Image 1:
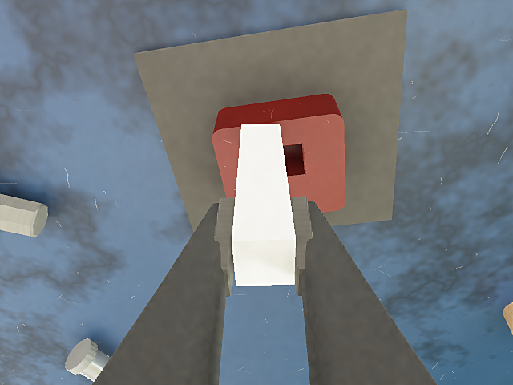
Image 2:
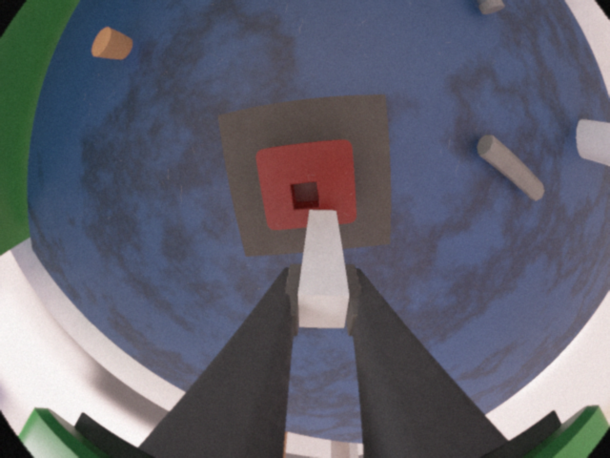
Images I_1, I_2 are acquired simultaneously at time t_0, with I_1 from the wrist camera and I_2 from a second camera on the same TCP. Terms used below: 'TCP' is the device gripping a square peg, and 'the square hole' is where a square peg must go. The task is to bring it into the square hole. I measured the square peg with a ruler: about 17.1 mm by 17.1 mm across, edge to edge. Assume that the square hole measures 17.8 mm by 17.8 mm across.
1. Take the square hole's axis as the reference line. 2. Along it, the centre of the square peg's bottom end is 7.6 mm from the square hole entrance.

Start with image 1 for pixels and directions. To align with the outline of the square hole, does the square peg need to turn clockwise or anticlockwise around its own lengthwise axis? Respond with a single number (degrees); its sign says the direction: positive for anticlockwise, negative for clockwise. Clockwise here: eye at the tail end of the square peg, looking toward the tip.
7
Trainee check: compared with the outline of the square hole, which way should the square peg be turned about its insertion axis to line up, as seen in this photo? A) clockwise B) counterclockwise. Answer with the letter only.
B
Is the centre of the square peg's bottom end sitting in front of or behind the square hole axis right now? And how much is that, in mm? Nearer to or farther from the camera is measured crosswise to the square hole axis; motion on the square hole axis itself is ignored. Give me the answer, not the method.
in front, 16.2 mm
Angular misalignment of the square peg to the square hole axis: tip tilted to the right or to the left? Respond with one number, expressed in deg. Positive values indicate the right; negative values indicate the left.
-1
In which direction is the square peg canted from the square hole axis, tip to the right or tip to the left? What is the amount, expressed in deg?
left, 1°
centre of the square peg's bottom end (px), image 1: (261, 141)
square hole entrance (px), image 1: (285, 162)
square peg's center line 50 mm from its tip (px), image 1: (262, 203)
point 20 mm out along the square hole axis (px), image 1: (287, 184)
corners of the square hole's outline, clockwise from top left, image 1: (265, 148), (302, 144), (304, 174), (270, 178)
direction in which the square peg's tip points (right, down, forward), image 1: [0.00, -0.54, 0.84]
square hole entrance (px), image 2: (304, 196)
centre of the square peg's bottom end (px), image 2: (322, 222)
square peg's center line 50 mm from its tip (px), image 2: (322, 266)
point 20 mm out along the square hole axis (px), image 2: (303, 204)
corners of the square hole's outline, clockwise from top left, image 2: (290, 184), (316, 181), (319, 207), (293, 209)
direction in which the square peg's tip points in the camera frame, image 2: [0.04, -0.41, 0.91]
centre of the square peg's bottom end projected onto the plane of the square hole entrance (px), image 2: (322, 218)
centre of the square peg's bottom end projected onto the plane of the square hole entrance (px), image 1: (261, 134)
